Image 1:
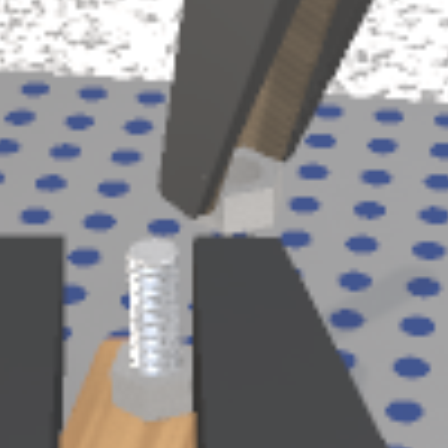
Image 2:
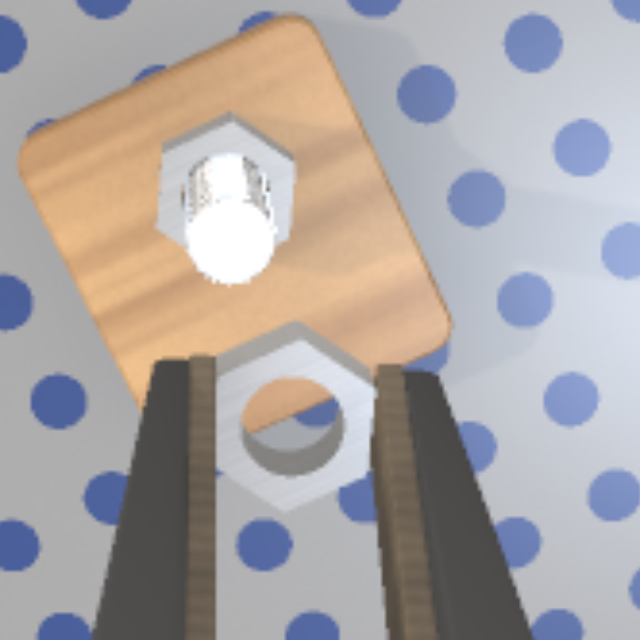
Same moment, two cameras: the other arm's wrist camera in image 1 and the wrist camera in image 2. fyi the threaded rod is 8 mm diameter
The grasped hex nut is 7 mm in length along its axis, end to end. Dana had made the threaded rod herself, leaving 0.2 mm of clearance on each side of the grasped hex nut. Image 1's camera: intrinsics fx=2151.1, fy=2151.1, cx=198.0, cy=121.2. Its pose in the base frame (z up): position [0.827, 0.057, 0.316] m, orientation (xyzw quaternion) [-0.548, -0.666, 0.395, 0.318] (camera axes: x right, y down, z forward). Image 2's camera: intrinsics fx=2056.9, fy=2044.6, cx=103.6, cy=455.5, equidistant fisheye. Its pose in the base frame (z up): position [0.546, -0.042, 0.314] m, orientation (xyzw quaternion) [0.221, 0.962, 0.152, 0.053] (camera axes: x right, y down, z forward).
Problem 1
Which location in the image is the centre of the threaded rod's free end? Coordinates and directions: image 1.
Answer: [153, 251]
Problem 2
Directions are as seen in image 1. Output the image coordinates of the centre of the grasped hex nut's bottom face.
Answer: [234, 210]
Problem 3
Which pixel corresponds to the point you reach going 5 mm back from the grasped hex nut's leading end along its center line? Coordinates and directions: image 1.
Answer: [234, 181]
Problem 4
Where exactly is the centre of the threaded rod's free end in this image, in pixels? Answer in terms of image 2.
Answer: [231, 241]
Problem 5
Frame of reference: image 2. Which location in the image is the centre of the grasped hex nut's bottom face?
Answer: [288, 402]
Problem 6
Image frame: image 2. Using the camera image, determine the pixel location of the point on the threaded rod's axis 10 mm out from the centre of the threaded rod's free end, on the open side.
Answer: [234, 267]
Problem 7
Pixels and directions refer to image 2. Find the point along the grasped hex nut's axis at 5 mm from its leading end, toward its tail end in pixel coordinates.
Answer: [291, 420]
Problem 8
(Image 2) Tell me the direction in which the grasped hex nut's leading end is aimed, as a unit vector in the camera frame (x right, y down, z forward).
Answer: [0.04, -0.31, 0.95]
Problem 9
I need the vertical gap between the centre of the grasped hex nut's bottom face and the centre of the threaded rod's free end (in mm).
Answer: 9.2 mm
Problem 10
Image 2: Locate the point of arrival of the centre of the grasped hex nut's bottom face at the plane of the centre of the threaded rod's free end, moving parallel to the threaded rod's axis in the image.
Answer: [282, 372]
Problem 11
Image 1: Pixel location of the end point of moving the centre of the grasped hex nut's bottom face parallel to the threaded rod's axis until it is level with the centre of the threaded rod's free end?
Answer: [234, 262]
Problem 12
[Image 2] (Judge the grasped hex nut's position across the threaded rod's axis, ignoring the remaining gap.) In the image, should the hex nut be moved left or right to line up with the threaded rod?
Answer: Left
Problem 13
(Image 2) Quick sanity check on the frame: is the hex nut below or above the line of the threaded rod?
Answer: Below
